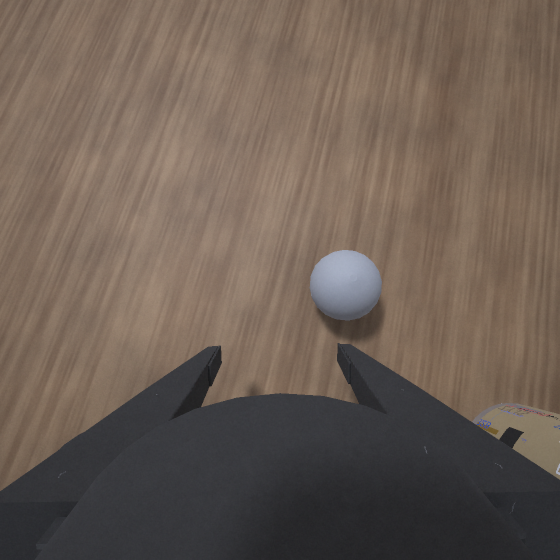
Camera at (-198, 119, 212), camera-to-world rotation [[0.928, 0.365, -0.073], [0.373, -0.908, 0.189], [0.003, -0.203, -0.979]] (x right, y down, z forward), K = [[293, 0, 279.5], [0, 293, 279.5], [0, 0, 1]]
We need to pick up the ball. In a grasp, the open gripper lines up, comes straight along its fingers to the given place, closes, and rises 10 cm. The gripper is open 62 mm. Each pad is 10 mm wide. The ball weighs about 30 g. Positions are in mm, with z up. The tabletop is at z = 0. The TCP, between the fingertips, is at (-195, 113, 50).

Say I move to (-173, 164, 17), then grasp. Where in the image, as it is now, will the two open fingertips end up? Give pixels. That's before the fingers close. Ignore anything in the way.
(292, 291) and (384, 290)

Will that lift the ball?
Yes.

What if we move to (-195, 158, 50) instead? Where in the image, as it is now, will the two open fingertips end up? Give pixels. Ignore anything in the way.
(254, 278) and (363, 276)
